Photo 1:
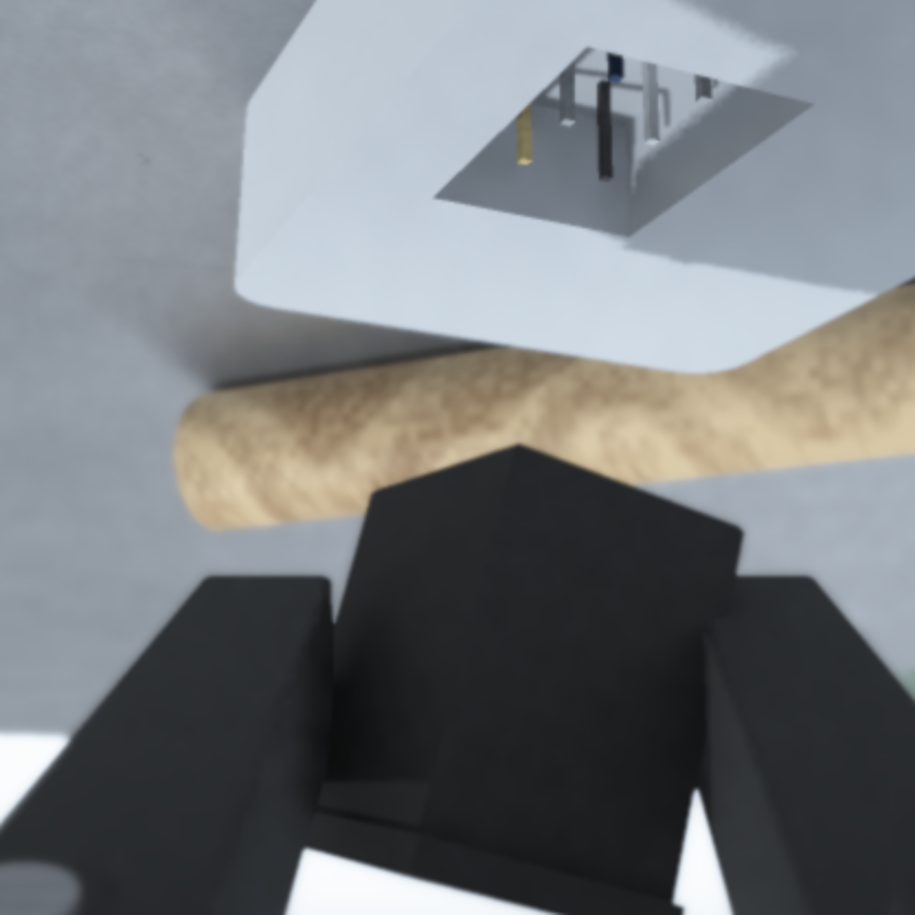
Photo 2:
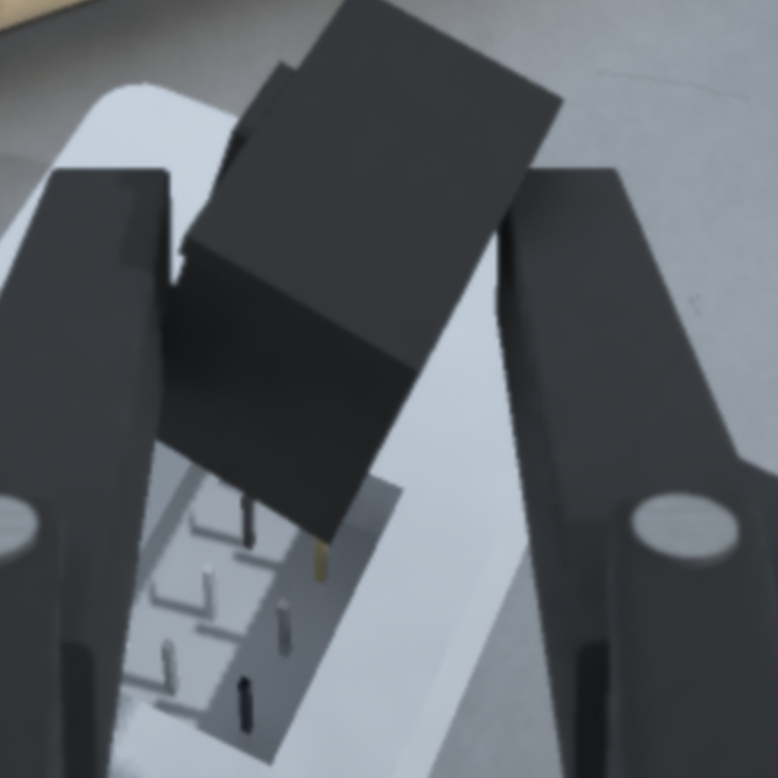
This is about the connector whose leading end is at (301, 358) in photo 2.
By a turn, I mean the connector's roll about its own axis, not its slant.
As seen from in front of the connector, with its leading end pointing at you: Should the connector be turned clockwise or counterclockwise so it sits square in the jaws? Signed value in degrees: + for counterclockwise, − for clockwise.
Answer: -26.5
